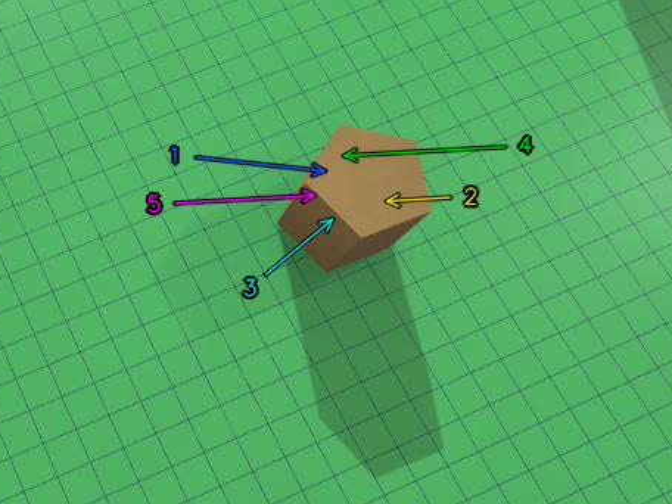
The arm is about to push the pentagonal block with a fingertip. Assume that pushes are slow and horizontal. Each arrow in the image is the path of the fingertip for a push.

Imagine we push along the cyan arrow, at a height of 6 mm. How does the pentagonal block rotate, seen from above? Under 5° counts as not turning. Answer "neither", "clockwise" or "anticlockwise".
neither
